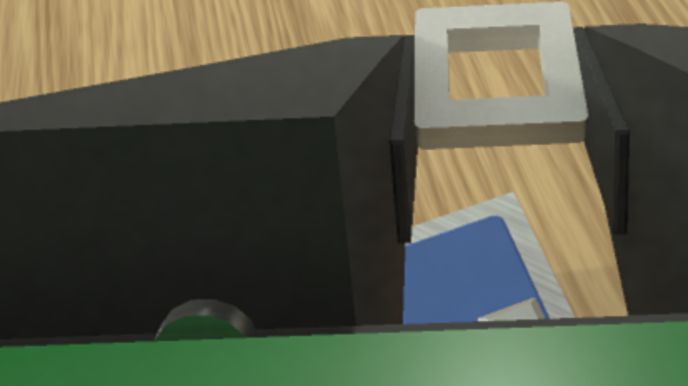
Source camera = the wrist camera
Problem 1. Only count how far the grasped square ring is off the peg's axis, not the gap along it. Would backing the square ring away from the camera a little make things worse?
Yes
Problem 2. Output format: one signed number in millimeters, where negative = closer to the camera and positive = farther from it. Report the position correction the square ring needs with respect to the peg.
-3
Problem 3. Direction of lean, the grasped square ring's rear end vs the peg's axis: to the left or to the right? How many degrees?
right, 2°
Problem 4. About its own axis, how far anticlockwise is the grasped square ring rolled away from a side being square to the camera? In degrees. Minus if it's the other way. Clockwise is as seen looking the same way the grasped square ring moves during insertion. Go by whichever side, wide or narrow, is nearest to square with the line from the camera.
3
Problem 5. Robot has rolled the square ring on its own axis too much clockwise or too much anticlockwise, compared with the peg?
clockwise
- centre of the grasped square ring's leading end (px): (496, 84)
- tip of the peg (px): (518, 331)
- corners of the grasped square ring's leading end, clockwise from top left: (417, 32), (566, 25), (586, 144), (417, 151)
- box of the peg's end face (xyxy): [487, 303, 549, 362]
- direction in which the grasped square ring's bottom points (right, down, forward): [0.05, 0.70, 0.71]
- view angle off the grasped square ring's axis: 41°
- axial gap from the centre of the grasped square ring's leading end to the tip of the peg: 57 mm
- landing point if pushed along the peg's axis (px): (508, 312)
